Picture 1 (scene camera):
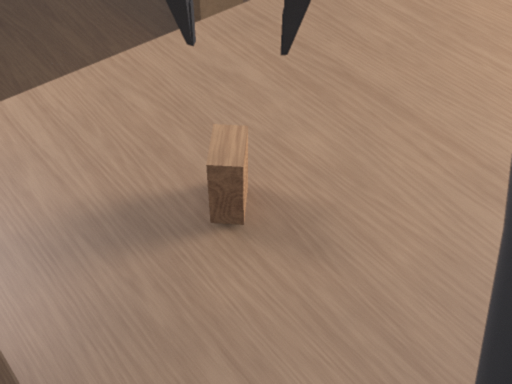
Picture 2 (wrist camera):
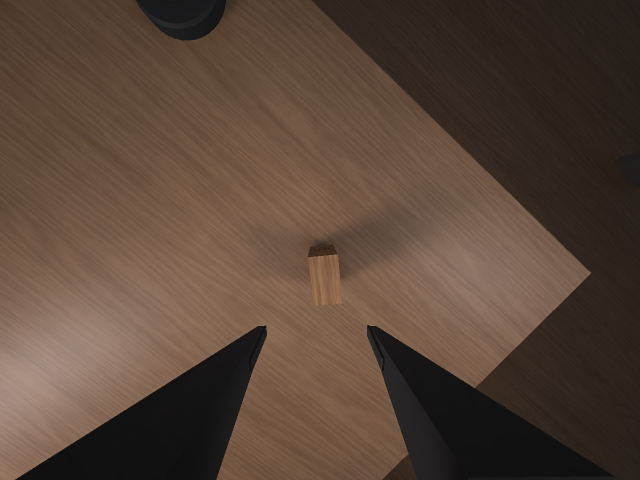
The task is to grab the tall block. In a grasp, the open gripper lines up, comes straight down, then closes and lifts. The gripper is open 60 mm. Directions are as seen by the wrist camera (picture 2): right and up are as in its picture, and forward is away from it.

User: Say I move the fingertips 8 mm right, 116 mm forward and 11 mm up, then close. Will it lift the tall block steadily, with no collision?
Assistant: Yes
